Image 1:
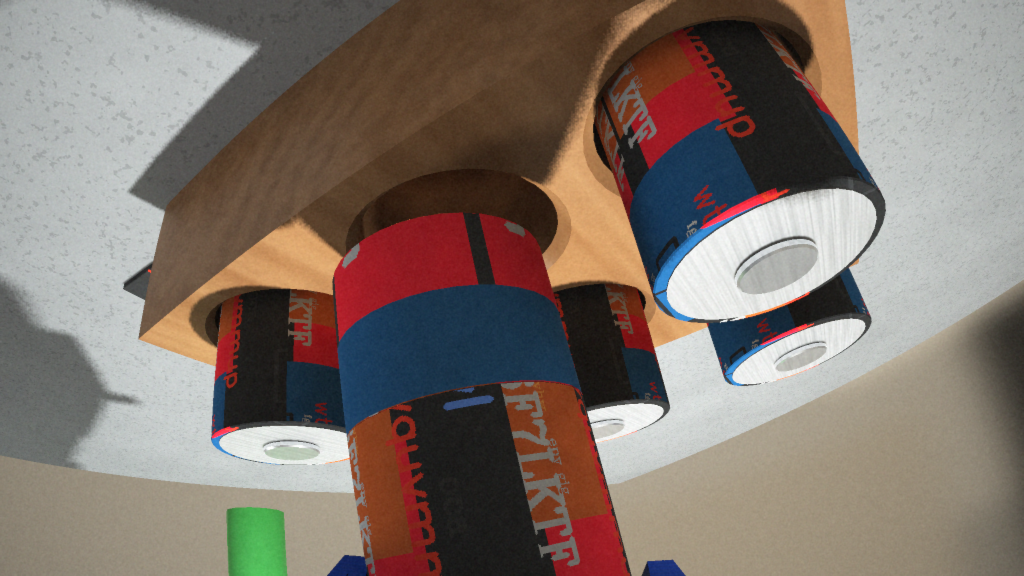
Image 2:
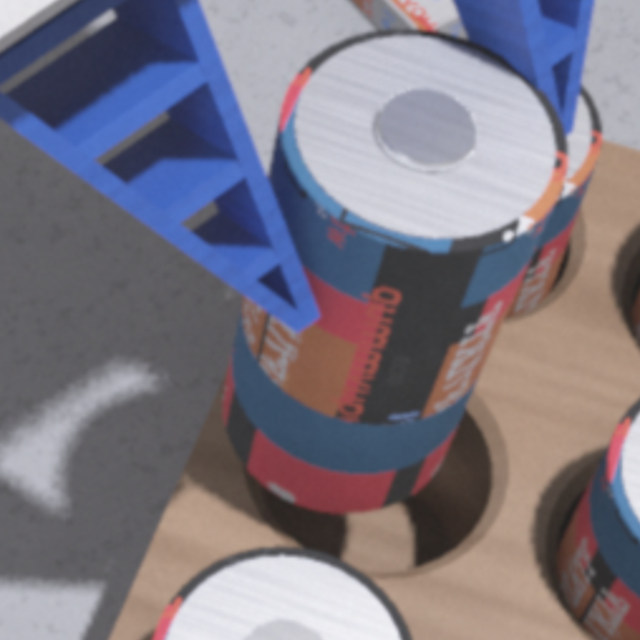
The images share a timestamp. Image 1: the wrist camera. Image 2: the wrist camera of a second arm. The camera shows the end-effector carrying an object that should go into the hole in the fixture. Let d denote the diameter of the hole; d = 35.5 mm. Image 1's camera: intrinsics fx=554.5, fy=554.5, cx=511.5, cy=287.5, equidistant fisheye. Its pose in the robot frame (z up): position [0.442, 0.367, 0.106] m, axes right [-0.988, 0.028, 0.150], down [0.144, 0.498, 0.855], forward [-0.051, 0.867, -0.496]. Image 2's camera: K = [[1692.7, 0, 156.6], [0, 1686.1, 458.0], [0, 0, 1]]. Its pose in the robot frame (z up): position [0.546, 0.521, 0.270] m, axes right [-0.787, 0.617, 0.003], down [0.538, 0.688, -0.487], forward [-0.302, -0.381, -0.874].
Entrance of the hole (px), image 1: [459, 246]
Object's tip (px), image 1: [437, 276]
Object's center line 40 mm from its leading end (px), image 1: [489, 536]
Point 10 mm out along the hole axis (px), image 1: [465, 296]
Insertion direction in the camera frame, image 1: [-0.15, -0.85, 0.50]
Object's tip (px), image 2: [336, 414]
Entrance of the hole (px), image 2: [375, 458]
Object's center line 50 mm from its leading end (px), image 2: [405, 194]
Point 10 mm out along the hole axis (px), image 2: [383, 424]
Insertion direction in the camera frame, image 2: [0.00, 0.49, 0.87]
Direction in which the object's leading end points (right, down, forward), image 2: [-0.07, 0.50, 0.86]
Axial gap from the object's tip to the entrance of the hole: 9 mm
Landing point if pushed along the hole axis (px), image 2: [330, 445]
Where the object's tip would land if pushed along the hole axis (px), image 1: [433, 230]
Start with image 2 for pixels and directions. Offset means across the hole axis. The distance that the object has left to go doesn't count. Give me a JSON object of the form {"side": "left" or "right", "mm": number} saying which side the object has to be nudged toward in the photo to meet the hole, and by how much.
{"side": "right", "mm": 7}
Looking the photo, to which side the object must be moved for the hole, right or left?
Right
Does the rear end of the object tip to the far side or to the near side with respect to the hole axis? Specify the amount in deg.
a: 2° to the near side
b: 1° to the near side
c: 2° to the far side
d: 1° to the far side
c
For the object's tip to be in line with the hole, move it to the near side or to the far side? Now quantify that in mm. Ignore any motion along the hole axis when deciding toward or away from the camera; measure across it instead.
Near side, 1 mm
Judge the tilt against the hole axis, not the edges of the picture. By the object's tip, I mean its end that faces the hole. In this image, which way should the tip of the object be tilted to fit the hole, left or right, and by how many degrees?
Right, 4 degrees
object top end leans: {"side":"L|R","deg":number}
{"side":"R","deg":4}
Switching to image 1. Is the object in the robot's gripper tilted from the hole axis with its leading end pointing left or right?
Left
